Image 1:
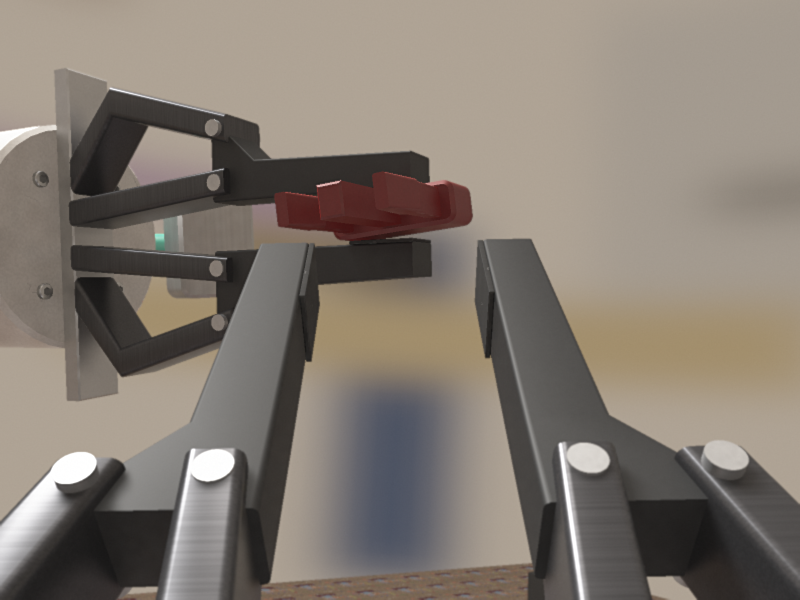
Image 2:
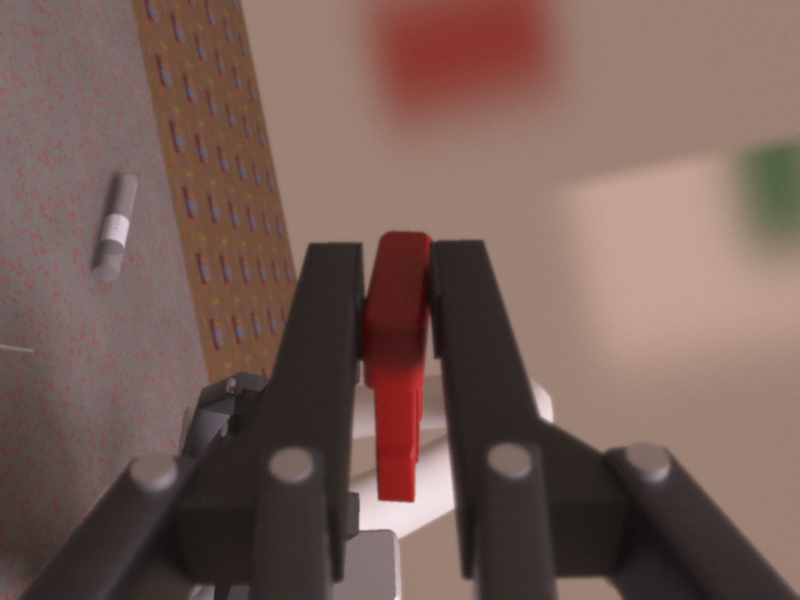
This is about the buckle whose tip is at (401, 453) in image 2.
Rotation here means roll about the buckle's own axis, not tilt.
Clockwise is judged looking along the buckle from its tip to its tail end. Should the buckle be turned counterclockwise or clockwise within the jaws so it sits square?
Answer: clockwise
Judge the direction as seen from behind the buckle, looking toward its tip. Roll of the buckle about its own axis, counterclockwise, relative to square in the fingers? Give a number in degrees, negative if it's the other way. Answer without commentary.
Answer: -6
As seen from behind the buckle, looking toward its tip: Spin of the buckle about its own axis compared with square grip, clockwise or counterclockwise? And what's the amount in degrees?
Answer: 6 degrees clockwise
